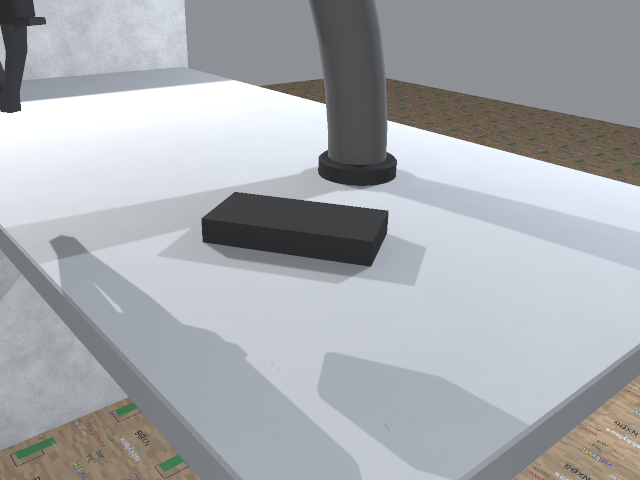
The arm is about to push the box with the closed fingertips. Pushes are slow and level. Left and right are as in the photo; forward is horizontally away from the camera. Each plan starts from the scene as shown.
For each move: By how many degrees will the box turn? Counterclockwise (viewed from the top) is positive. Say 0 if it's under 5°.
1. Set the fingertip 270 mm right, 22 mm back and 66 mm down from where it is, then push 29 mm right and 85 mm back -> -20
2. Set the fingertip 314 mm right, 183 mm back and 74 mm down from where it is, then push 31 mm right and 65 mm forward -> 22
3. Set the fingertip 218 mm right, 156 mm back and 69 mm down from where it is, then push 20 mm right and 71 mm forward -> -23
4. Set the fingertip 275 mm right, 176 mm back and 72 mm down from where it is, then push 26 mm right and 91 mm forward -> 30
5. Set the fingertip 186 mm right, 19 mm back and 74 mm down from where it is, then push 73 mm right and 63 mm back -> 0
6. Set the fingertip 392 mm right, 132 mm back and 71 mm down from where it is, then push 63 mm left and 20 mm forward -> 0
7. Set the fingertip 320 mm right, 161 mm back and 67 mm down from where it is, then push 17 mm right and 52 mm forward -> 25
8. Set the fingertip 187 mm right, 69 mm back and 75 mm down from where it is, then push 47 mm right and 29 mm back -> 8
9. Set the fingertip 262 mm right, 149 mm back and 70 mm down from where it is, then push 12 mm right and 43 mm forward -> 0
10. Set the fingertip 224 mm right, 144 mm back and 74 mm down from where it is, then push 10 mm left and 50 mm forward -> -17
